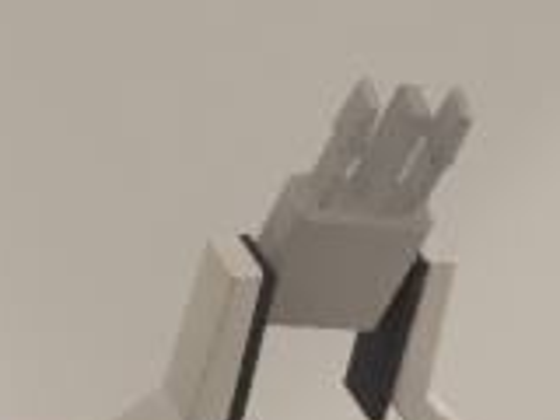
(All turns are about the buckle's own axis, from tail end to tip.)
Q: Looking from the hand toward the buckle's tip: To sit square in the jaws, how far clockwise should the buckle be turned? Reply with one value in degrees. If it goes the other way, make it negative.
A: 7.9
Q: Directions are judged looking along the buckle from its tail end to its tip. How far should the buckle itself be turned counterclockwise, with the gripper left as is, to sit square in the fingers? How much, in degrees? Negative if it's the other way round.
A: -7.9
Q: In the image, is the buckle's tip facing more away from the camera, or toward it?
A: Toward
